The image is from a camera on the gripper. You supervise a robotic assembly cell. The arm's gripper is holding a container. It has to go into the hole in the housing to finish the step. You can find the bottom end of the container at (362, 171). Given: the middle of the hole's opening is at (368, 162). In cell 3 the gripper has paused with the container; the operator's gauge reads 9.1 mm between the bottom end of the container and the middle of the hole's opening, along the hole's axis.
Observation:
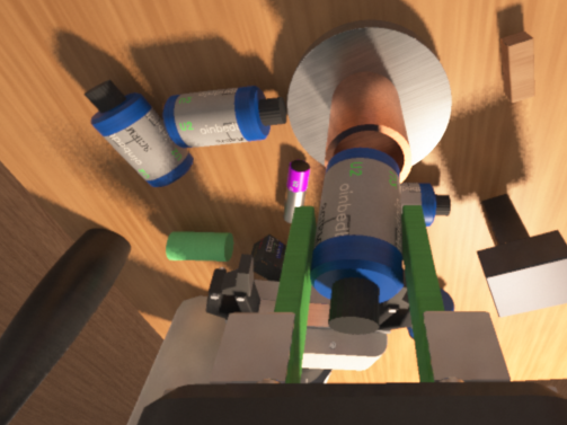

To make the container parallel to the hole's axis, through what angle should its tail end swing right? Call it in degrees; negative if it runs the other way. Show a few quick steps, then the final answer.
Leading end at (362, 171)
50 mm back along its center line: (356, 282)
If it were straight, that would be at (365, 268)
The difference has a component of 10.4 px left
At about 3.12 px/mm, that's 10.4 / 3.12 = 3.3 mm
Its tail end leans asin(3.3 / 50) = 4° that way, so its leading end points right
So: 4
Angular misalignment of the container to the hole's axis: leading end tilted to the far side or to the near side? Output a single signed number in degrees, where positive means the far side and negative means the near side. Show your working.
Leading end at (362, 171)
50 mm back along its center line: (356, 282)
If it were straight, that would be at (365, 268)
The difference has a component of 15.9 px to the far side
At about 1.9 px/mm, that's 15.9 / 1.9 = 8.4 mm
Its tail end leans asin(8.4 / 50) = 10° that way, so its leading end points to the near side
So: -10
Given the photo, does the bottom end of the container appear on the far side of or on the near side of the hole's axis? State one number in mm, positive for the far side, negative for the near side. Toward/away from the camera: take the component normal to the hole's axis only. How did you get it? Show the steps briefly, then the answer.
Leading end at (362, 171), hole at (368, 162)
Gap along the axis ≈ 9.1 mm
Pushed straight in, it lands at (362, 158)
Its miss has a component of 4.0 px to the near side
Scale that way ≈ 1.83 px/mm
Offset = 4.0 / 1.83 = 2.2 mm
So: -2.2
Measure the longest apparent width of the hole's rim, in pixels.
73
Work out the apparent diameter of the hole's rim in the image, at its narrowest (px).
59
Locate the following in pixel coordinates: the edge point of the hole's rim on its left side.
(332, 163)
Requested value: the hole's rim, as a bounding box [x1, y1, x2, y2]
[331, 130, 404, 190]
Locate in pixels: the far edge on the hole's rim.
(369, 190)
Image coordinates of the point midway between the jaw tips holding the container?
(358, 220)
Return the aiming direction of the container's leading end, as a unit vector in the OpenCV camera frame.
[0.06, -0.75, 0.66]
